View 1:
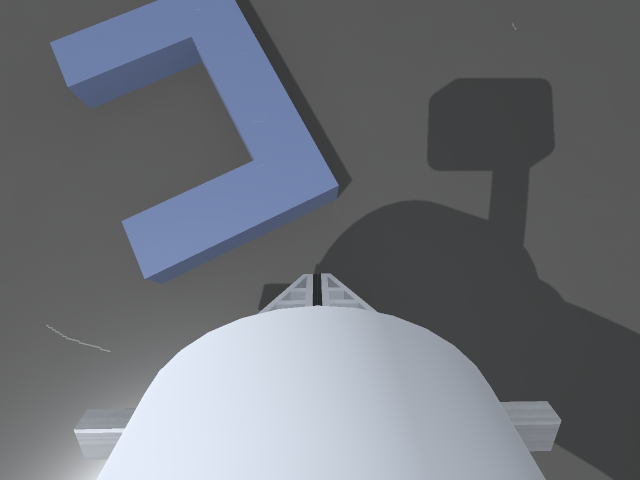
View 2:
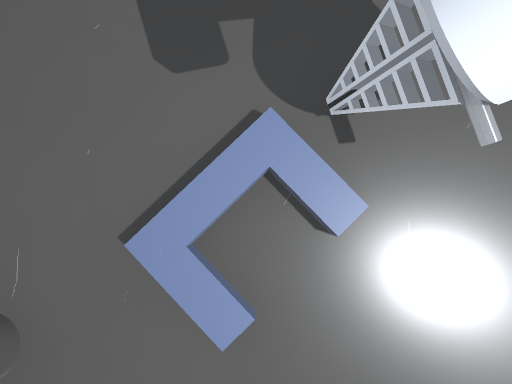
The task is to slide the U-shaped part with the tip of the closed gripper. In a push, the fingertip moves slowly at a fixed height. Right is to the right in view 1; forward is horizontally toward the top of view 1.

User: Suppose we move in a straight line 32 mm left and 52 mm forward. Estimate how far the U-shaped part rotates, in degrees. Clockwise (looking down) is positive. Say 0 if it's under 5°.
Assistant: 0

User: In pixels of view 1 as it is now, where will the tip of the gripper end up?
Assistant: [243, 158]

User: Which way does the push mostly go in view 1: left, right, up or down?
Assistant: up

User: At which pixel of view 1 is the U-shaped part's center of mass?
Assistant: [210, 113]

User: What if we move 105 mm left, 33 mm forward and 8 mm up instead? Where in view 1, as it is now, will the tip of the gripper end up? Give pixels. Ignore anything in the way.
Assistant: [50, 192]
